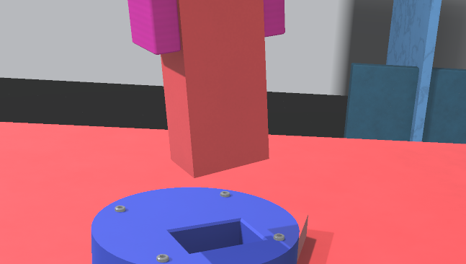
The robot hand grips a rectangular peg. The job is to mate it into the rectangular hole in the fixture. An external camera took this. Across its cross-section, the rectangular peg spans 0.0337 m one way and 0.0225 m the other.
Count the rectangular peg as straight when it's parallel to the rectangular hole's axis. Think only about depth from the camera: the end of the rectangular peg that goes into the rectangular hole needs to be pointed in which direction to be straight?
Toward the camera
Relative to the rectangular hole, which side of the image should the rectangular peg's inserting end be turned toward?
Left
